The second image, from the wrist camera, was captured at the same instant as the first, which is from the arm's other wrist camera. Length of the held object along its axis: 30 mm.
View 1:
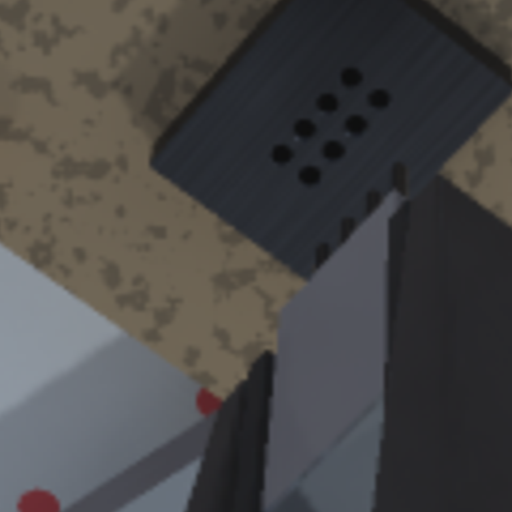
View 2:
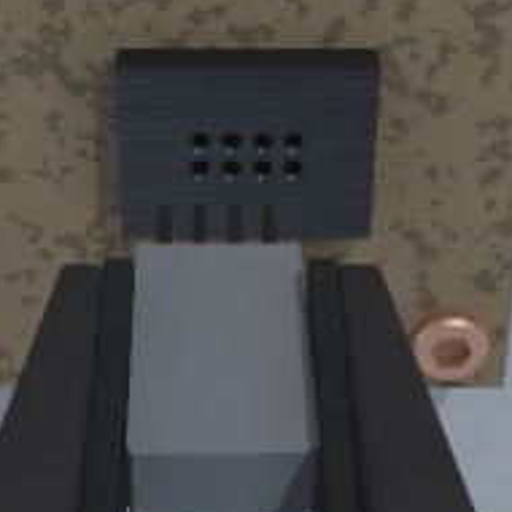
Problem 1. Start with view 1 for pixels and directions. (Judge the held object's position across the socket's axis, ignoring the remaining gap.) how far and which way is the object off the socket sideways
3.4 mm right
